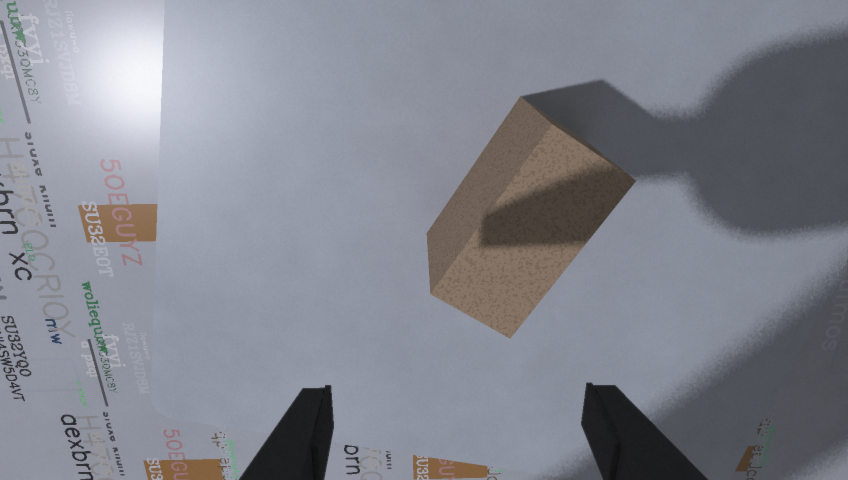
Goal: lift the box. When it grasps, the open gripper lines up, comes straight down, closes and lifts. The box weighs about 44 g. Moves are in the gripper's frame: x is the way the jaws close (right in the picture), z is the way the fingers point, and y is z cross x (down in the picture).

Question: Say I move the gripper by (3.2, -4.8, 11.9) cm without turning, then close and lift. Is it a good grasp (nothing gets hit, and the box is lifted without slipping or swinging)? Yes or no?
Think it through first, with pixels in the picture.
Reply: Open fingertips: (447, 103) and (594, 103)
Their height above the table: 2.9 cm
Way in: clear.
The fingers overlap it by 3.3 cm from their tips.
They meet a corner or a slope.
That's too steep for friction to hold.
Answer: No

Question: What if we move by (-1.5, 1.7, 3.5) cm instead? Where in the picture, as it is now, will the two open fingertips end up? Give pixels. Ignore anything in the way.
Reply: (299, 376) and (493, 375)

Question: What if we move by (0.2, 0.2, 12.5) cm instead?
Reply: (374, 220) and (506, 219)

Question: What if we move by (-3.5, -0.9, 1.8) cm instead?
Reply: (199, 330) and (428, 328)

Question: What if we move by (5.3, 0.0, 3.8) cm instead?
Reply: (531, 318) and (726, 316)

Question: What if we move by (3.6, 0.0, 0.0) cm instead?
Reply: (489, 404) and (737, 401)
